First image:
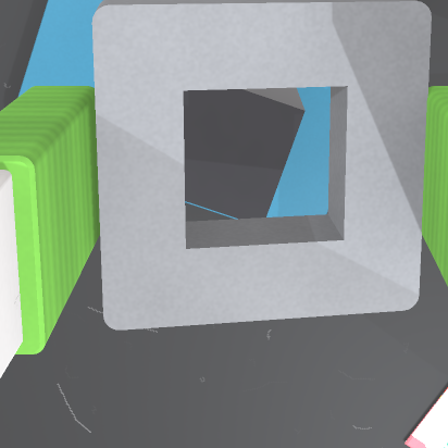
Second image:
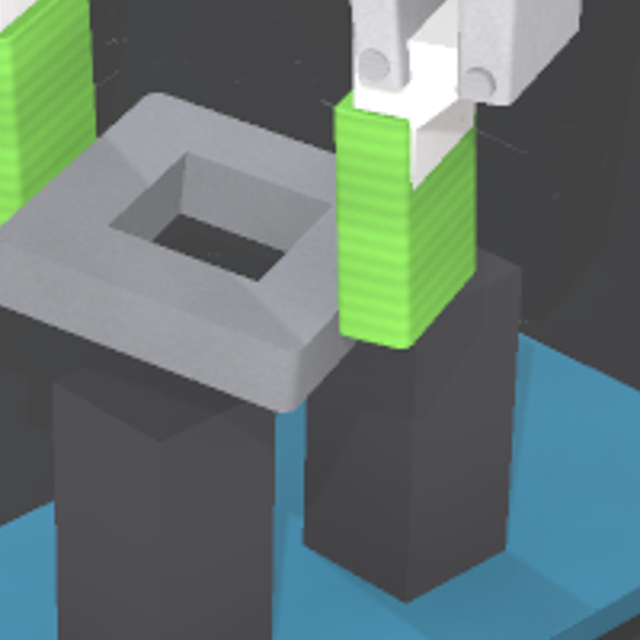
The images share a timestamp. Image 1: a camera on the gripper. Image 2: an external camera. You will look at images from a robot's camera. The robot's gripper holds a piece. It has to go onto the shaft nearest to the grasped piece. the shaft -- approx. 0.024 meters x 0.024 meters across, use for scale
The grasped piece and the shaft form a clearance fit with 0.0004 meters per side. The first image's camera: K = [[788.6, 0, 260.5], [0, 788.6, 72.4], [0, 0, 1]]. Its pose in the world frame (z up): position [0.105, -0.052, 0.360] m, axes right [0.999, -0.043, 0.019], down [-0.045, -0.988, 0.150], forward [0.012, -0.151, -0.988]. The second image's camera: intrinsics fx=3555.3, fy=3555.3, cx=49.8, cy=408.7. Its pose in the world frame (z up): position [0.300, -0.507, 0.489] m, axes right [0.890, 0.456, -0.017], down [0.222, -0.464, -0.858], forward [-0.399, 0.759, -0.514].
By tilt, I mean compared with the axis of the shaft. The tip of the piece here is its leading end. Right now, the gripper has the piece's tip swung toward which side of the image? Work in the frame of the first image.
Left

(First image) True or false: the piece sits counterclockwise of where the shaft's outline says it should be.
True.

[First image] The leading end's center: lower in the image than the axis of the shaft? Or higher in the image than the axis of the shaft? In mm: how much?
Higher, 4.8 mm

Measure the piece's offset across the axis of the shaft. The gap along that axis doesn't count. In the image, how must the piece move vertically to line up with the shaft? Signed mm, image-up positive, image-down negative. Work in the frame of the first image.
-4.8 mm

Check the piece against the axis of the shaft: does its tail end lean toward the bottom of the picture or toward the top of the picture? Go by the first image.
Down
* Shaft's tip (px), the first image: (223, 149)
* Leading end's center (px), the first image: (256, 147)
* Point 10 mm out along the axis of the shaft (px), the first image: (222, 163)
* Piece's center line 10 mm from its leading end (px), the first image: (265, 165)
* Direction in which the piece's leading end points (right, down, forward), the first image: [-0.14, -0.19, 0.97]
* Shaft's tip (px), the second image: (164, 383)
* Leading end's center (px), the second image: (214, 277)
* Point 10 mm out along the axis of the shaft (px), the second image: (164, 326)
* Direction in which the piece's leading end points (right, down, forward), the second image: [-0.07, 0.80, 0.59]
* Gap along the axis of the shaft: 17.6 mm
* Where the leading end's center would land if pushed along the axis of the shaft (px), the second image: (213, 379)
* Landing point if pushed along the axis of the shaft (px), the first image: (255, 124)

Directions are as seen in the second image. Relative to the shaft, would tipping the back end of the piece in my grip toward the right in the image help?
No

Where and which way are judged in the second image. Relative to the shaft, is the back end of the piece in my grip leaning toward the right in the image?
Yes
